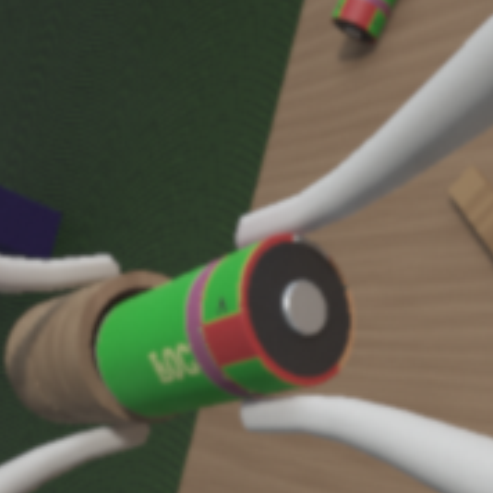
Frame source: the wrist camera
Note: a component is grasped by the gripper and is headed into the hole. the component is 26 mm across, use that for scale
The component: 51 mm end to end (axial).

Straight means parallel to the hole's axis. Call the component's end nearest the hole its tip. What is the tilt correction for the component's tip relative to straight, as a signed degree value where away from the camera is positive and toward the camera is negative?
+5°
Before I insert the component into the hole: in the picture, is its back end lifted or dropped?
Lifted
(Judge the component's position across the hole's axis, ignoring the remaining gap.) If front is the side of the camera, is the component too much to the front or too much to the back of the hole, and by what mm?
Too much to the front, 2 mm.
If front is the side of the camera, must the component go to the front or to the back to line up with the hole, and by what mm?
To the back, 2 mm.
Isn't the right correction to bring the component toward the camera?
No
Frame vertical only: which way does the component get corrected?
Toward the top
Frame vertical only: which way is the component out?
Toward the bottom
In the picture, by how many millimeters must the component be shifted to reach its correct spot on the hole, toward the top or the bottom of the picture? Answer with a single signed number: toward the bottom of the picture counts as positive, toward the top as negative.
-2 mm
